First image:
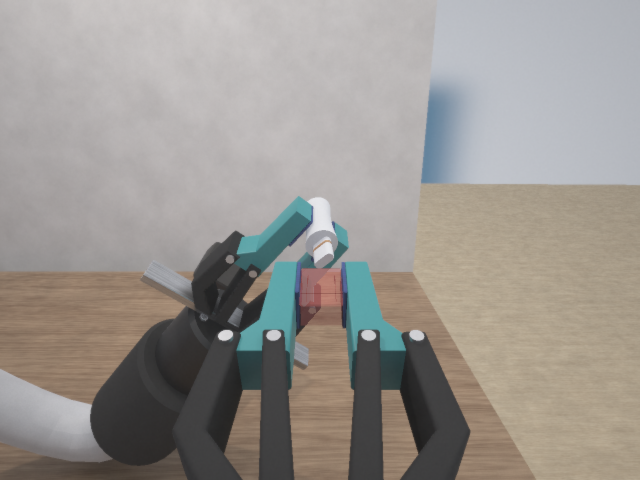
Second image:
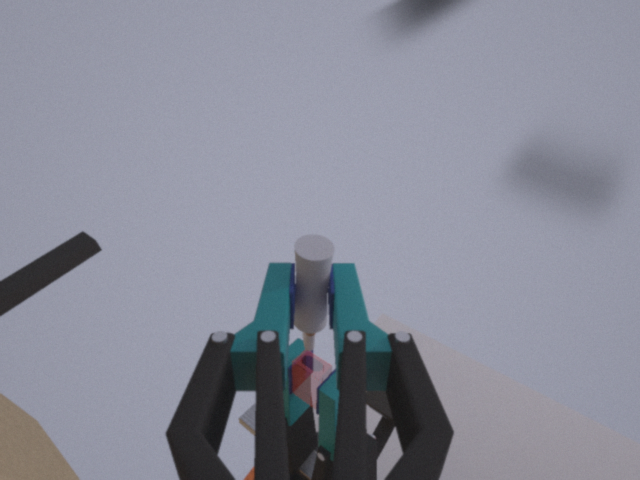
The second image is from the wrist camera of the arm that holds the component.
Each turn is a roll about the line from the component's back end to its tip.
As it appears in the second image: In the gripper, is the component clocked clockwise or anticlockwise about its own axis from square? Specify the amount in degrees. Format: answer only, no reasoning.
anticlockwise, 10 degrees
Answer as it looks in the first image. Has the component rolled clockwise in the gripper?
yes
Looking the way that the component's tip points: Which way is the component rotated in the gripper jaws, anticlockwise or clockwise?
anticlockwise
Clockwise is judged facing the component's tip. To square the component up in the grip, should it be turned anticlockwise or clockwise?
anticlockwise
